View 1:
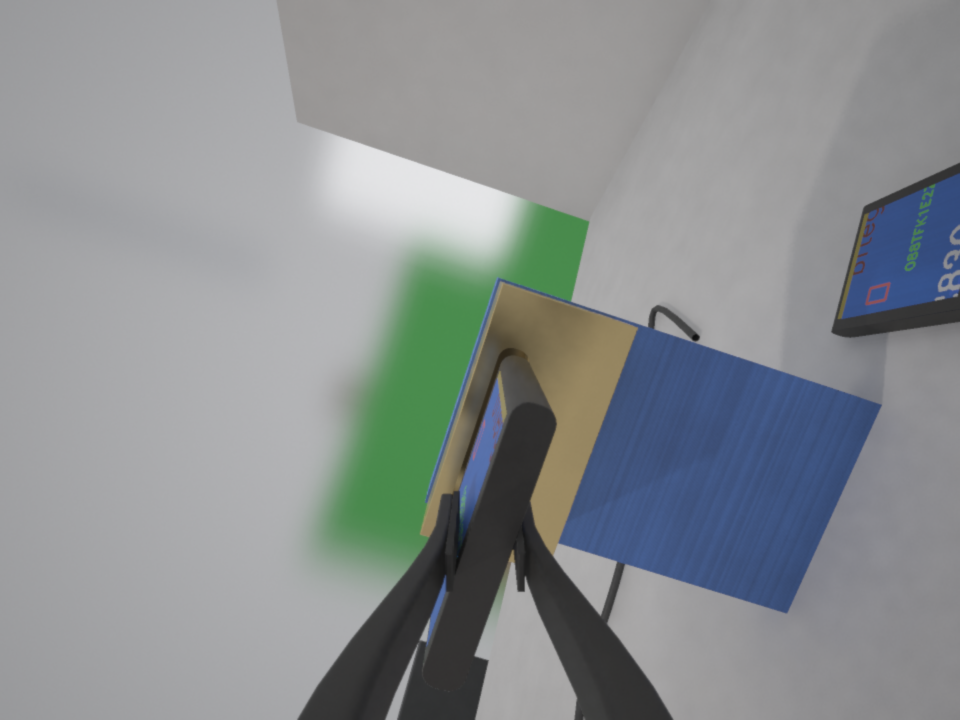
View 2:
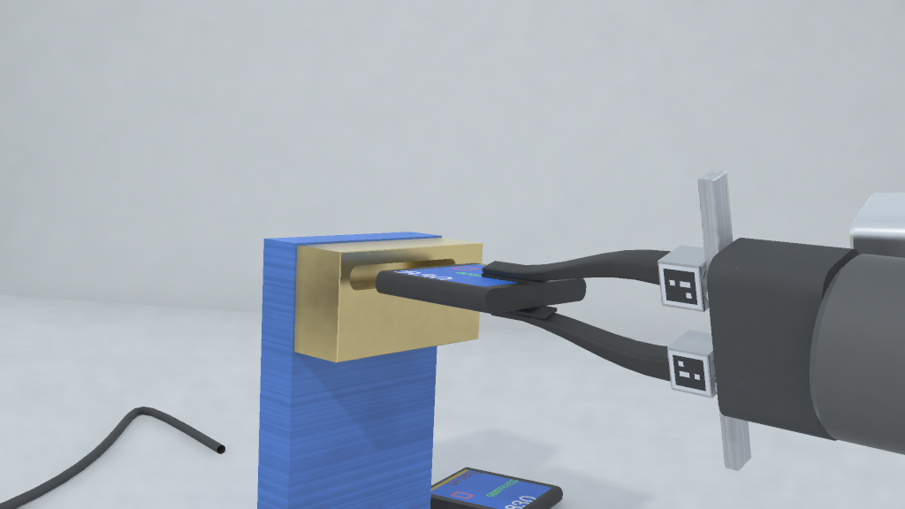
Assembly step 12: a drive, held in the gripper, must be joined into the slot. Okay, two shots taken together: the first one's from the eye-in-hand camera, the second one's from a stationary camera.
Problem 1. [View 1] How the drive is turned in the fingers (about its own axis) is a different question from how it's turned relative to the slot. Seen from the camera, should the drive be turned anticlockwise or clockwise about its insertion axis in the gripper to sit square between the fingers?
Anticlockwise

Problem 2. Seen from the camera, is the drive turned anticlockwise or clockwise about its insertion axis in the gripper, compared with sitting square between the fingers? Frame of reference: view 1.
Clockwise
